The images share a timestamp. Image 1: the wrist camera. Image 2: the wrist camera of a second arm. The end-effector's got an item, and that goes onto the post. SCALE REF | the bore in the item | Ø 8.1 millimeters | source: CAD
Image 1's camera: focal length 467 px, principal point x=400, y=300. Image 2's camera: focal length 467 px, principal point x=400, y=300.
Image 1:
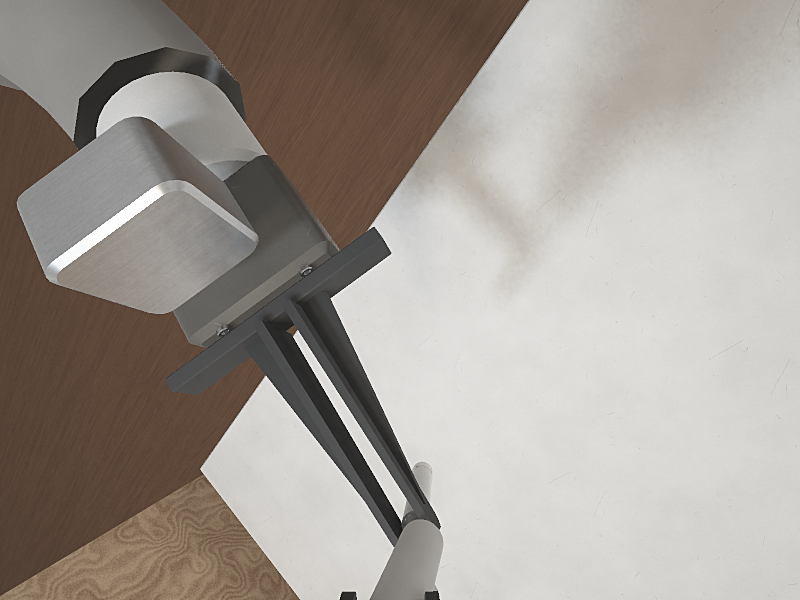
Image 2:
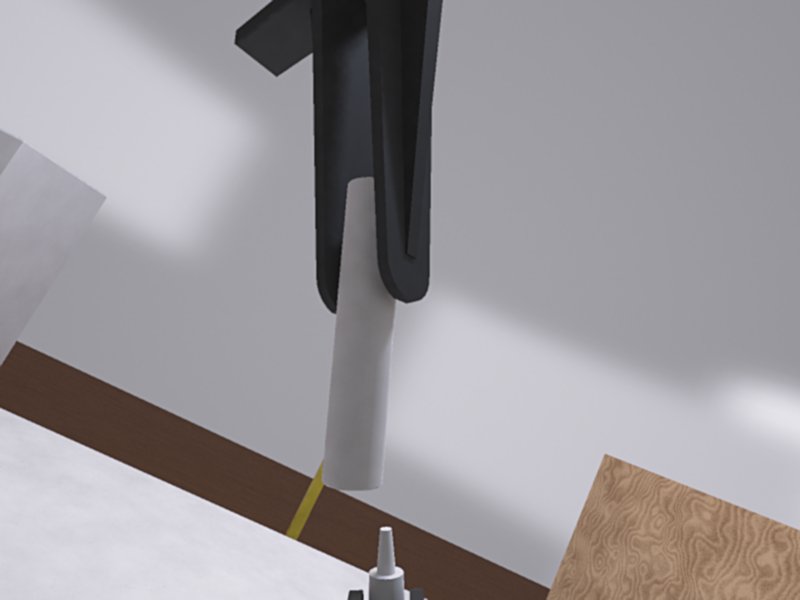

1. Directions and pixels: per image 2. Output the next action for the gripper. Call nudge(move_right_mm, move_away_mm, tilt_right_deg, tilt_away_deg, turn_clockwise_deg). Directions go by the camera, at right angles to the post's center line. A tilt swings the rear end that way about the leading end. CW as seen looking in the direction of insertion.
nudge(6.0, 2.8, -5, 4, 0)
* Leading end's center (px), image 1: x=421, y=541
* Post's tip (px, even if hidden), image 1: x=412, y=551
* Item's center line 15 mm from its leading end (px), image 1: x=412, y=569
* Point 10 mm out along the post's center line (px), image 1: x=409, y=569
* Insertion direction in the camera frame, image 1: [0.08, 0.10, 0.99]
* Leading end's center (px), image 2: x=352, y=482
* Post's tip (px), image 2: x=385, y=528
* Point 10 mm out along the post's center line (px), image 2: x=385, y=470
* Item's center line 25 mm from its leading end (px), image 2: x=363, y=342
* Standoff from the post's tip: 8.6 mm
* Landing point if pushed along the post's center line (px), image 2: x=351, y=534
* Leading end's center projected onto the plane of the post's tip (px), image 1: x=423, y=528
